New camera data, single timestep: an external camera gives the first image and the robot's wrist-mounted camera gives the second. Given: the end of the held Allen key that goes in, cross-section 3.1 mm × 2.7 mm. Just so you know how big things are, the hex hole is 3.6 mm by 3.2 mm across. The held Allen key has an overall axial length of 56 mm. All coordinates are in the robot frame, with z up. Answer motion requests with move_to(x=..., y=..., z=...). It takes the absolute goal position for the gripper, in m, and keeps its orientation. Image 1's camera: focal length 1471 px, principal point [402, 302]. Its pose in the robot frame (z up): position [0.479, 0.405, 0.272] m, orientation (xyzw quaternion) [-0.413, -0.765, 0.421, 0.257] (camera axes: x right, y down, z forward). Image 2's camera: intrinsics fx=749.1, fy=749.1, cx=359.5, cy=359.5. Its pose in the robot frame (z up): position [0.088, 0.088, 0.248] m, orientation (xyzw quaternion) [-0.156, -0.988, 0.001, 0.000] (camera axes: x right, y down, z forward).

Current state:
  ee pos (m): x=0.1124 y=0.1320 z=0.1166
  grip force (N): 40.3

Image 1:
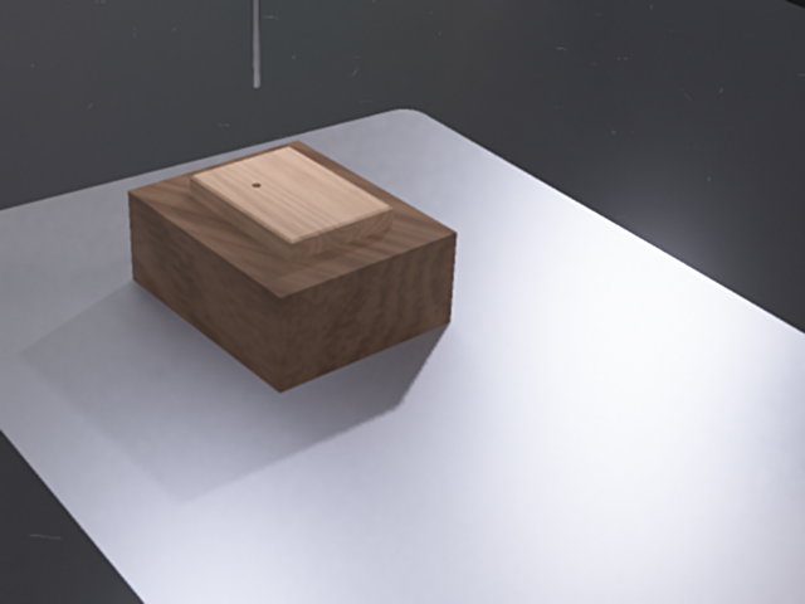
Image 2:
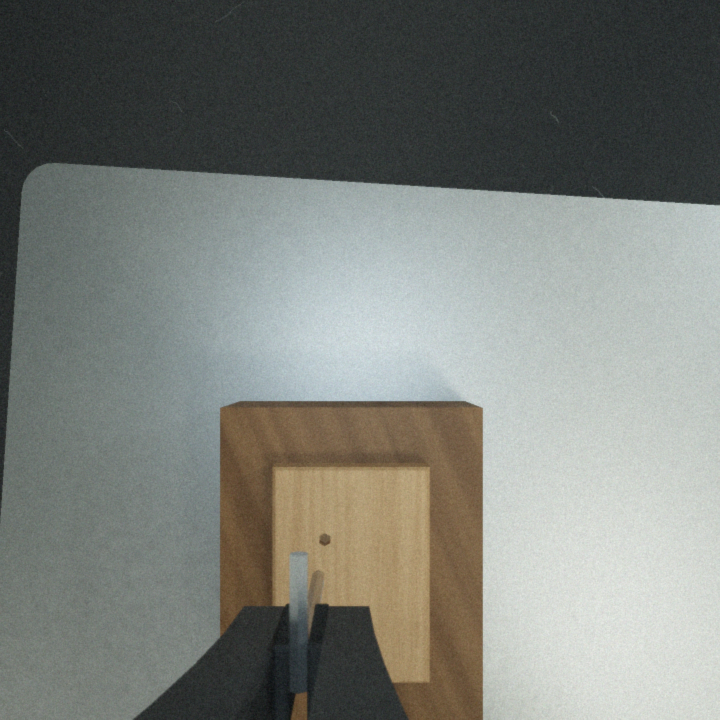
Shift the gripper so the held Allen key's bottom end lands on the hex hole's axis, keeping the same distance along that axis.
move_to(x=0.1129, y=0.1324, z=0.1166)

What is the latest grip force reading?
40.3 N

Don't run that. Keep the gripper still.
move_to(x=0.1124, y=0.1320, z=0.1166)
